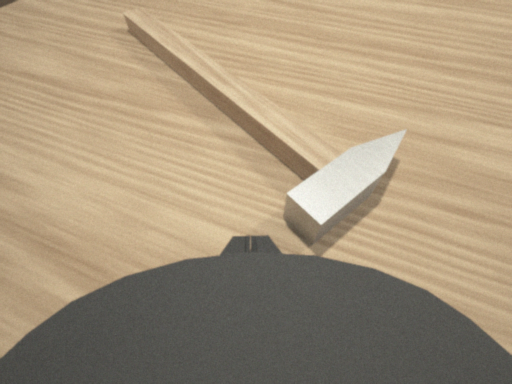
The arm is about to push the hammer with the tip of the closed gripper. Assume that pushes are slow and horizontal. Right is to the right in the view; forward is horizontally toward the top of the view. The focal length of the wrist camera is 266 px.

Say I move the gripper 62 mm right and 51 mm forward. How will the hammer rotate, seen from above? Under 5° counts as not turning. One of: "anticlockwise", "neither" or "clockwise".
anticlockwise

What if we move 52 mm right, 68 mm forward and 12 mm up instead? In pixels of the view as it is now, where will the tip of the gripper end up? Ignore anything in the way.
(343, 126)

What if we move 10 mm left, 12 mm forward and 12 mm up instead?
(227, 210)
